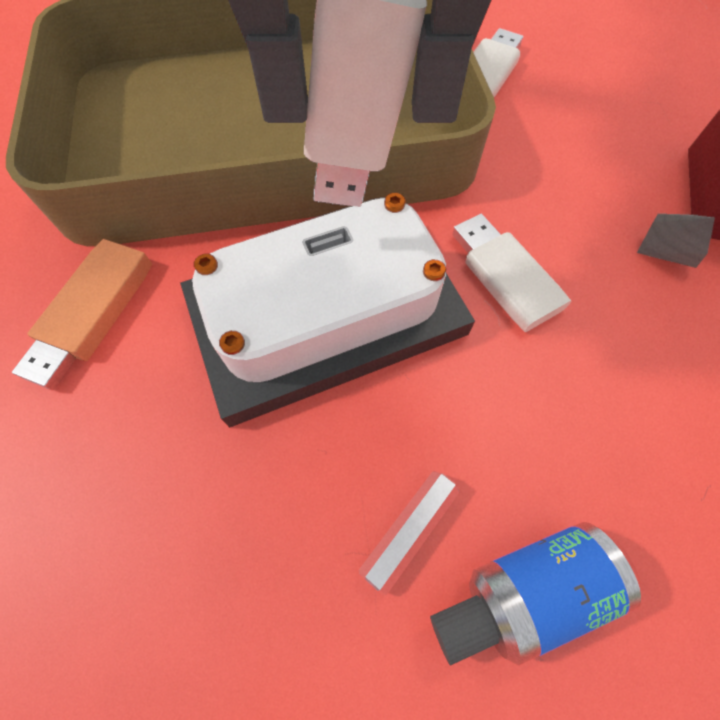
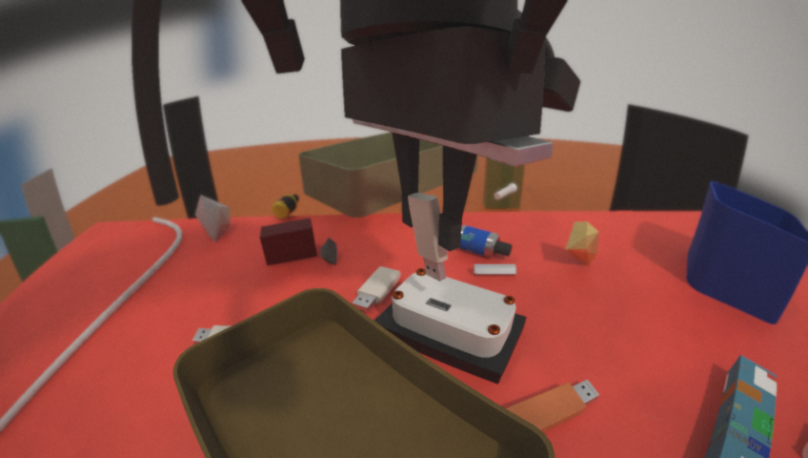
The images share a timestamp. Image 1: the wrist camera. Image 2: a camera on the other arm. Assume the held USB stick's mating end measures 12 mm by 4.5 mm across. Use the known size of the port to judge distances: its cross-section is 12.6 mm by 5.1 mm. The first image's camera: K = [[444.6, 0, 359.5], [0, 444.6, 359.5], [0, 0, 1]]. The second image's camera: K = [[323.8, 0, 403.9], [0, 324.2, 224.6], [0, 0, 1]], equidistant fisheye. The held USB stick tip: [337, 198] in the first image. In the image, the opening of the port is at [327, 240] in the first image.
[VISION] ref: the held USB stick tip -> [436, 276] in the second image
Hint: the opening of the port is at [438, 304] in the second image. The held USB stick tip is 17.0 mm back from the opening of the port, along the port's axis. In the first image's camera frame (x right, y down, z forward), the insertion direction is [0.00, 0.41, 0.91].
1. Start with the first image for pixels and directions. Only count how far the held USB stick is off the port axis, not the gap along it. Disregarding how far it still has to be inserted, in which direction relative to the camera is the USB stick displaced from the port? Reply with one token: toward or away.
toward

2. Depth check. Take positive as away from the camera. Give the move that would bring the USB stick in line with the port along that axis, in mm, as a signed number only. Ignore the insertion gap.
+1
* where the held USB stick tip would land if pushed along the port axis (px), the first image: [340, 242]
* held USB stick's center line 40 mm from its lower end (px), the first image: [369, 18]
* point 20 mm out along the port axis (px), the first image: [322, 187]
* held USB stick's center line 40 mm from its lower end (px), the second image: [423, 205]
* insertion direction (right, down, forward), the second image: [0.02, 0.89, 0.45]
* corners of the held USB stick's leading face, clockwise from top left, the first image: [314, 188], [360, 195], [361, 207], [313, 201]
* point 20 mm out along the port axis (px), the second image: [440, 275]

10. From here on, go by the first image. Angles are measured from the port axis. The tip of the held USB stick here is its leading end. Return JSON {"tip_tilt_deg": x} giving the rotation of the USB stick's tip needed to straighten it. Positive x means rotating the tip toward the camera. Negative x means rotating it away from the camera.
{"tip_tilt_deg": -3}

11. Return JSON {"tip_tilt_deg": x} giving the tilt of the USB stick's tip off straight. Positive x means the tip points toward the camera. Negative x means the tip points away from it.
{"tip_tilt_deg": 3}
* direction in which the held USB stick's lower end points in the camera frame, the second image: [0.19, 0.92, 0.35]
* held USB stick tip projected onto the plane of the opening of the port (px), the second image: [435, 300]

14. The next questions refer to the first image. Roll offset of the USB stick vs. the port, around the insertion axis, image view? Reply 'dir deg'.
cw 23

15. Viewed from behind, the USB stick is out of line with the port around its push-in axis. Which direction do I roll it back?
Counterclockwise
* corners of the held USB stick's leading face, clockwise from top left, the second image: [425, 274], [432, 271], [446, 278], [440, 282]

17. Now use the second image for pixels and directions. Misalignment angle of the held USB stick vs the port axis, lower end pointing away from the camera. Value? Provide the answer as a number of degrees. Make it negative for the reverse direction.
-5

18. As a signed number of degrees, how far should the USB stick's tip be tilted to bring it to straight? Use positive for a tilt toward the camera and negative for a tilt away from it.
-5°
